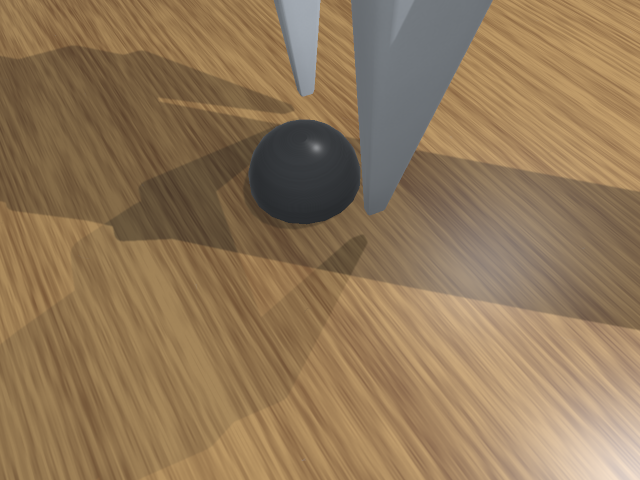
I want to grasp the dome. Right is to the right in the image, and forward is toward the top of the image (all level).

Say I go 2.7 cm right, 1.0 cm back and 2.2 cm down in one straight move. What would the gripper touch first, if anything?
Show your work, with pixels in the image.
Path of the gripper's tip: [336, 145] to [387, 186]
Height above the table: 1.5 cm to -0.7 cm
After 2.6 cm, a finger hits the table at [344, 118].
Answer: The table
